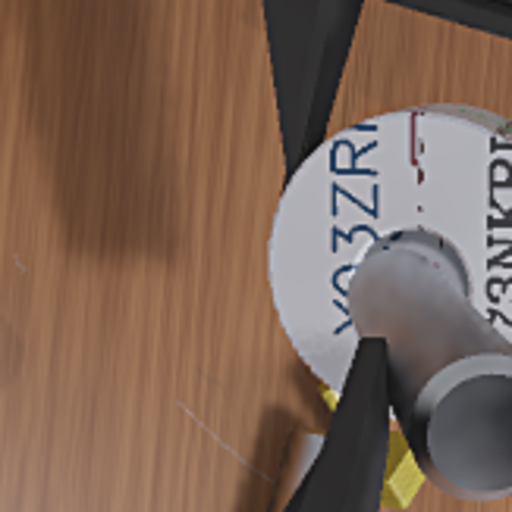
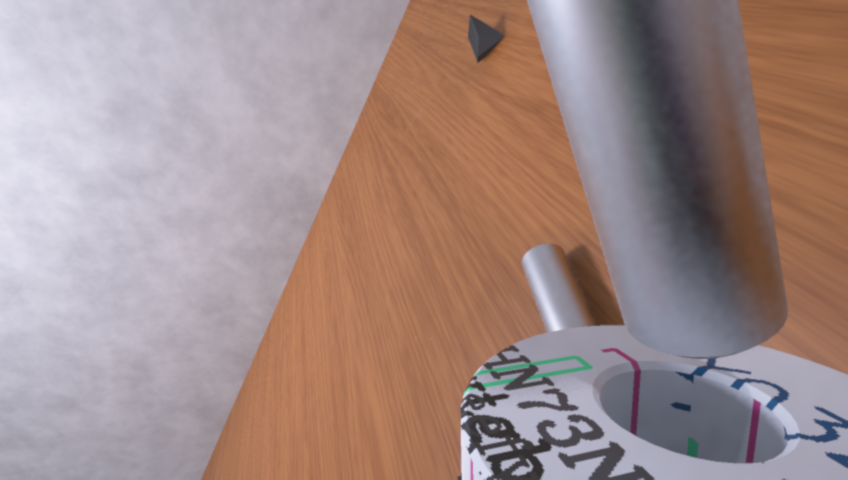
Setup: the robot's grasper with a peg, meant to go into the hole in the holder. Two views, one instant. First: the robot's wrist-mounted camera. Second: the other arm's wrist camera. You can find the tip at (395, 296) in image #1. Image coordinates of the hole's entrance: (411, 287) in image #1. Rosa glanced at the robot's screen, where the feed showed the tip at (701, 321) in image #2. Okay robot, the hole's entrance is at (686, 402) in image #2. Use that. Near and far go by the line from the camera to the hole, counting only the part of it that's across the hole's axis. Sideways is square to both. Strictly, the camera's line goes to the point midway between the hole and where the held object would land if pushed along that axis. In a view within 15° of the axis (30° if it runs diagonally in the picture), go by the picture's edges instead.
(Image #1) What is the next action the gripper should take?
Swing the peg's tail end 21.9 degrees left, pivoting on its tip. Then push it straight in.
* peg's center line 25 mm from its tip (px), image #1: (414, 323)
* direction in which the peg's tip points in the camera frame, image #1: [-0.19, -0.27, 0.94]
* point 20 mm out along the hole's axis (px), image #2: (698, 274)
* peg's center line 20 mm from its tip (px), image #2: (671, 194)
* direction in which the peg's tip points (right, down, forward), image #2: [0.38, 0.87, 0.31]
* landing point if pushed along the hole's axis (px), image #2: (693, 406)
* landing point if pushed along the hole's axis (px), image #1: (411, 281)
